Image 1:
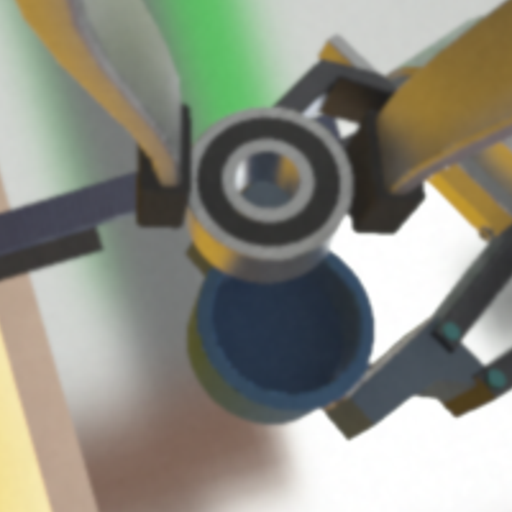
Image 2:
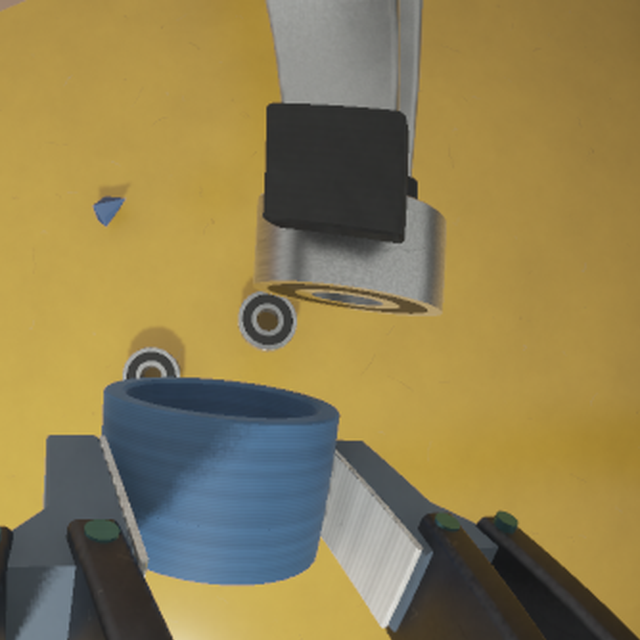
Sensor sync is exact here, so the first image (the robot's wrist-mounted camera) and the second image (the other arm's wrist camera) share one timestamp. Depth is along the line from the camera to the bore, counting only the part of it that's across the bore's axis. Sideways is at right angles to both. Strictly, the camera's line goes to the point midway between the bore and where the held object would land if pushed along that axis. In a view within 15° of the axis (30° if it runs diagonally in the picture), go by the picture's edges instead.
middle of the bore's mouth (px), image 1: [286, 317]
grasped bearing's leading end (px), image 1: [262, 208]
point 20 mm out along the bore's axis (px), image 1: [305, 295]
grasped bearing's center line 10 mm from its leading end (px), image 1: [265, 191]
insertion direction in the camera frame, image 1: [-0.01, 0.41, 0.91]
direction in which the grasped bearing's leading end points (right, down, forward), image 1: [0.09, 0.41, 0.91]
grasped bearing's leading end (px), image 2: [347, 299]
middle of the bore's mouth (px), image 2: [222, 395]
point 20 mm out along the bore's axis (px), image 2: [229, 285]
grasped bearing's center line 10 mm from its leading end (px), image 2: [350, 244]
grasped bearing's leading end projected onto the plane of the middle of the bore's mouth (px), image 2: [337, 407]
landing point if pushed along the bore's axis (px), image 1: [248, 237]
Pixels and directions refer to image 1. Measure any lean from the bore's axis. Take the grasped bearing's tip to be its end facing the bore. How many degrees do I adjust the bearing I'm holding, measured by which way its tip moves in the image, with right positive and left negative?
-5.9°
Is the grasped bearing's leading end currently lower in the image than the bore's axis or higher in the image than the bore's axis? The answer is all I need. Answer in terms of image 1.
higher
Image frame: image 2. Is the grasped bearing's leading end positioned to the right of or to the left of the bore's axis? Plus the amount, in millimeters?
21.8 mm right
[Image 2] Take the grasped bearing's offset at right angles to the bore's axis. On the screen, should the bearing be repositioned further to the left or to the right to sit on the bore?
It should be repositioned further to the left.
